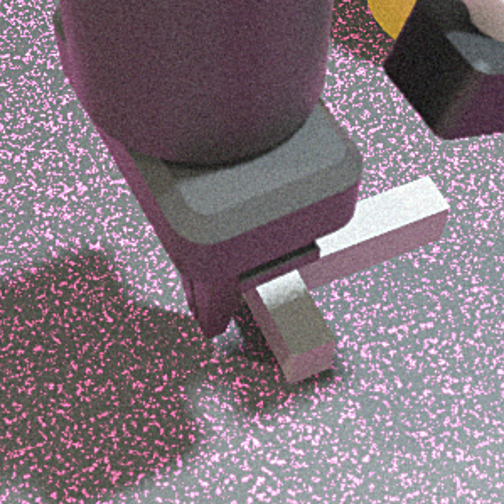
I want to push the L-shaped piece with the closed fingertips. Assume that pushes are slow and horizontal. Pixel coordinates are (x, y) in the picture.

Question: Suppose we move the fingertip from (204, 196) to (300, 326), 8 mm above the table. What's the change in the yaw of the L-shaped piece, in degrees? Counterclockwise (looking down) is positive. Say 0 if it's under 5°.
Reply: 44
